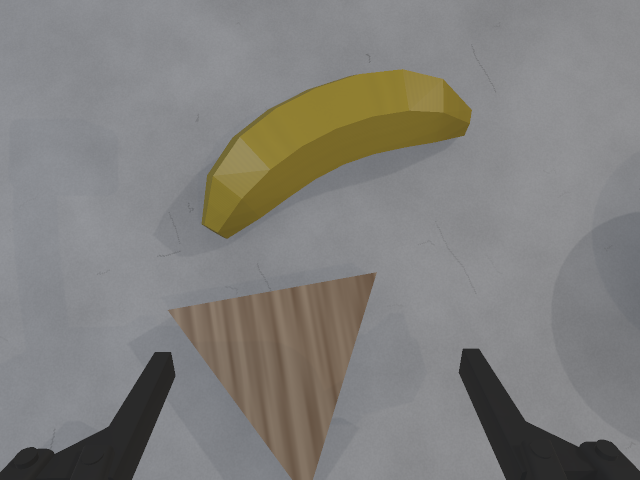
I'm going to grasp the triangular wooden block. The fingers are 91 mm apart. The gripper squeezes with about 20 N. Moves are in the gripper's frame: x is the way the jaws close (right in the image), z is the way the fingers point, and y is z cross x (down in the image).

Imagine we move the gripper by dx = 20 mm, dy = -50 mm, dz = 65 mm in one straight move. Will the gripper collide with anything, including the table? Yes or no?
Yes

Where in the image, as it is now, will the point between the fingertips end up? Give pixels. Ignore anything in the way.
(364, 156)

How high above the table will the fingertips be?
8 mm
